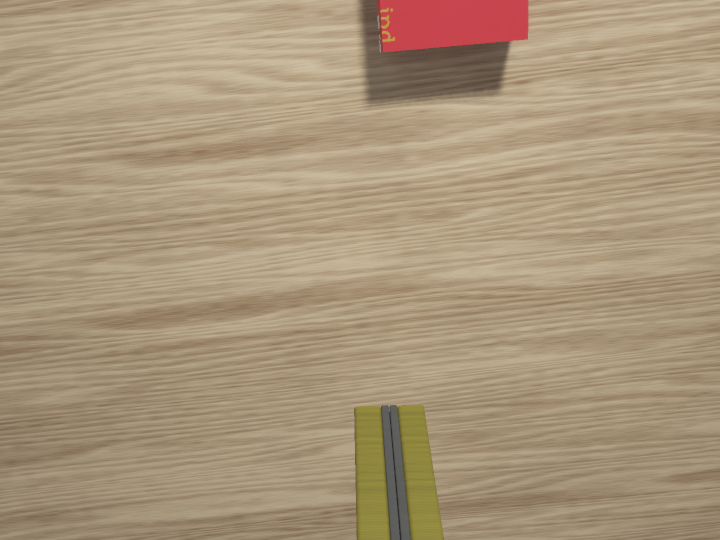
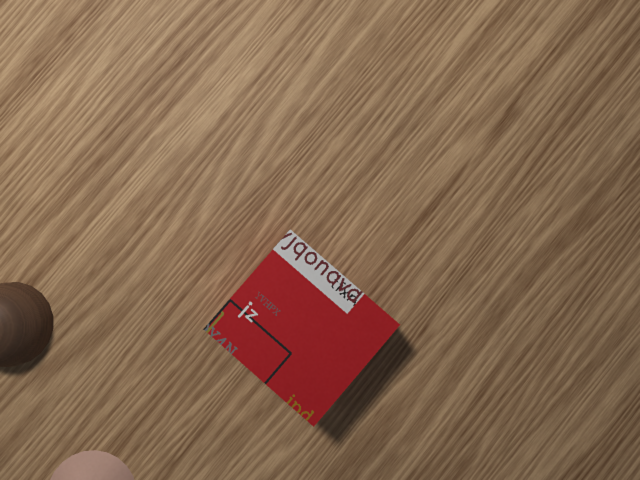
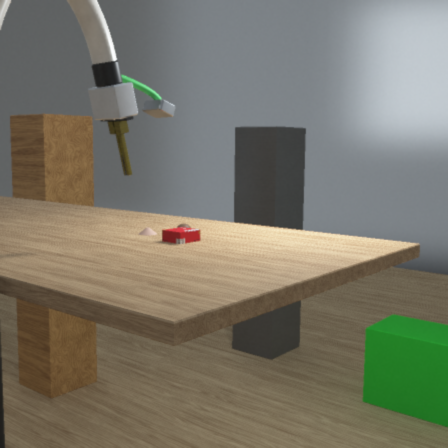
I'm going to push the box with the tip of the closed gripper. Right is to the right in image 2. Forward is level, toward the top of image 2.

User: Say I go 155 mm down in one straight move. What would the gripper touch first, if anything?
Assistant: The table
